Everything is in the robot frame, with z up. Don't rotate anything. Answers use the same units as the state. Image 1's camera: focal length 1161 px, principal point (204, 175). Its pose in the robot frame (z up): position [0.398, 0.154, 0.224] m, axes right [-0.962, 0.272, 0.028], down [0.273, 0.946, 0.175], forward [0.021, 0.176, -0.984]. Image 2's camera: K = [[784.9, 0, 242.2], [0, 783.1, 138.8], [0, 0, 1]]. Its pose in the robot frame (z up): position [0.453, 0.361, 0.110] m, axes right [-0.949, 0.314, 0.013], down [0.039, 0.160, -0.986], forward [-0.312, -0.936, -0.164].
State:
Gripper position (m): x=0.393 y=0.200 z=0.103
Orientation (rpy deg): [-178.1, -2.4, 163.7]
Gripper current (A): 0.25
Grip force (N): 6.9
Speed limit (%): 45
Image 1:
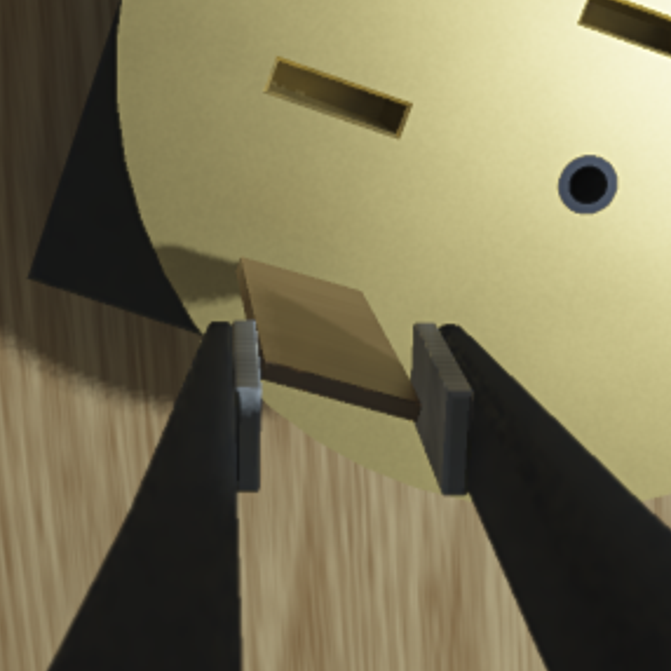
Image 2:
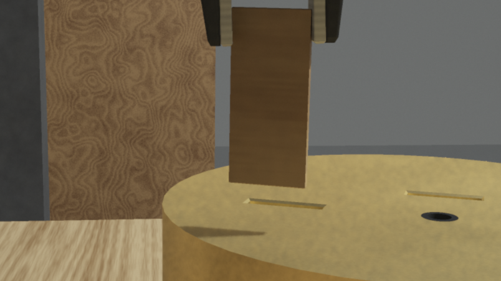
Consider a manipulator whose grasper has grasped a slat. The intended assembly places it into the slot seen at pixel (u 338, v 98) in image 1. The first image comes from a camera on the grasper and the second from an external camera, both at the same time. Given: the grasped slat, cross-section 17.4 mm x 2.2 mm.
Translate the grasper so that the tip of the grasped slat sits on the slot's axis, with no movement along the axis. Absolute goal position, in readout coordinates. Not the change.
x=0.380 y=0.179 z=0.103

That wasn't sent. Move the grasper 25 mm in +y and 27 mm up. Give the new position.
x=0.393 y=0.225 z=0.130
